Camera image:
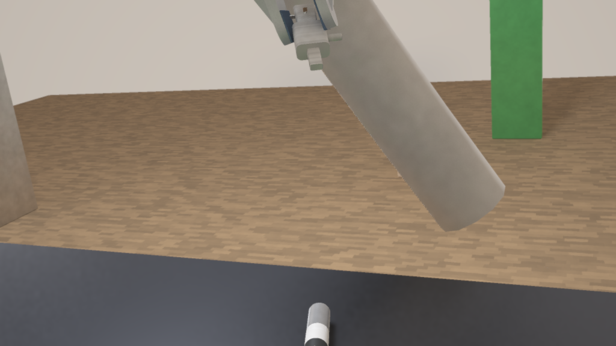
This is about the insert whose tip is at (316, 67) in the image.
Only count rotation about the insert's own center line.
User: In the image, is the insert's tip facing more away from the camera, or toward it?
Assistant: toward
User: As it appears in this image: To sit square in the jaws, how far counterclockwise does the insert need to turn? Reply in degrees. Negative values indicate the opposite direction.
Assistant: 19
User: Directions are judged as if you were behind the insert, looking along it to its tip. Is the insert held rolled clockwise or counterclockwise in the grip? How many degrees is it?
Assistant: 19° counterclockwise
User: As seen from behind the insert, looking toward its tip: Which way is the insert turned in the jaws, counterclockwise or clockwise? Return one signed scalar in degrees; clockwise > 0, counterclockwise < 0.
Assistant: -19
